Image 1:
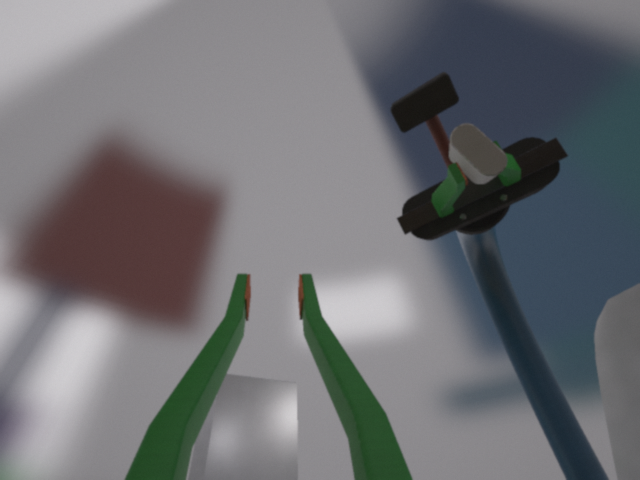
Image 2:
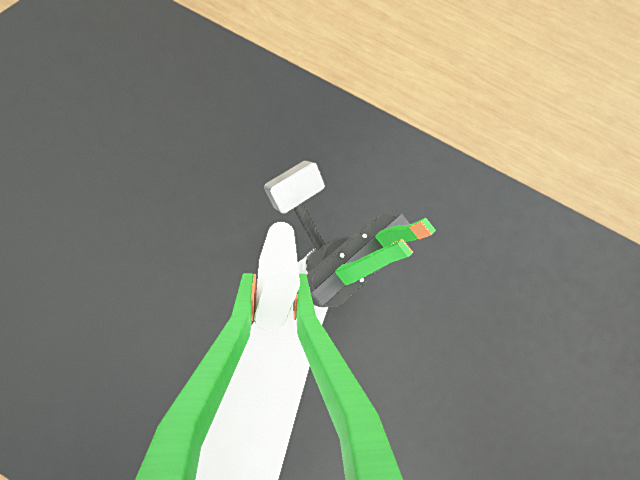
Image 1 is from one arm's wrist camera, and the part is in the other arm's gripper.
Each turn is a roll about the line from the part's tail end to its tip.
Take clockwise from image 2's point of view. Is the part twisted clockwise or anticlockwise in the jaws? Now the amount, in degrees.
clockwise, 15.7°
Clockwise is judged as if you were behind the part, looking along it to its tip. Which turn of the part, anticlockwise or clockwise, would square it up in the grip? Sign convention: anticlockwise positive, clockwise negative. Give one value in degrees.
15.7
